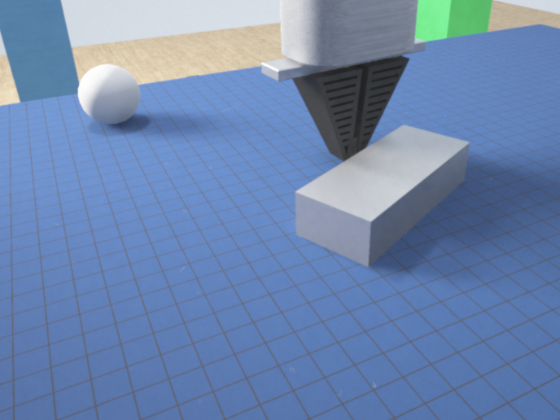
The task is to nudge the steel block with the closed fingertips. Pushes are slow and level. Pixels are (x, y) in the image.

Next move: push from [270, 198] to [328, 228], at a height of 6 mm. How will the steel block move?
It slides, and turns counterclockwise by about 25° (seen from above).
